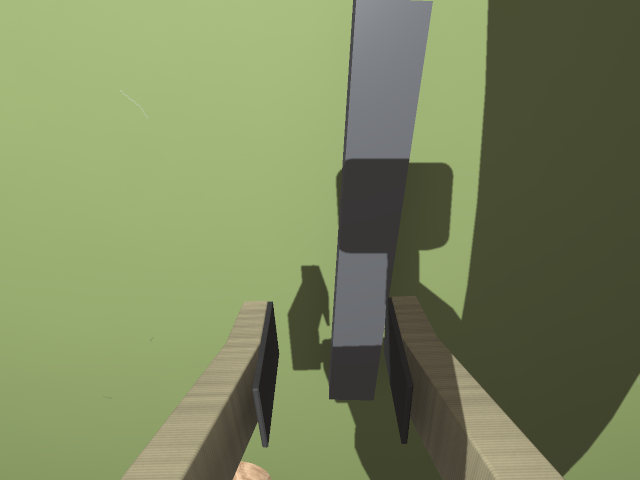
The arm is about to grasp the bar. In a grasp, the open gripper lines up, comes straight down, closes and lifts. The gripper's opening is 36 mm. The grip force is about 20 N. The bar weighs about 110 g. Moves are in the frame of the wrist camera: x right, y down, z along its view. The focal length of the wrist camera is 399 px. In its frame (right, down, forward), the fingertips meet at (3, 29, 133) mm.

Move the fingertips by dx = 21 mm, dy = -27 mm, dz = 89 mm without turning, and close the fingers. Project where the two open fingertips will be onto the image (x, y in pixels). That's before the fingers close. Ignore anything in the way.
(331, 243) and (396, 241)

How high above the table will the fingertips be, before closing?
4 mm

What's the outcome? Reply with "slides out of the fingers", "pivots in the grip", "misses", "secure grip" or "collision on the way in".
secure grip
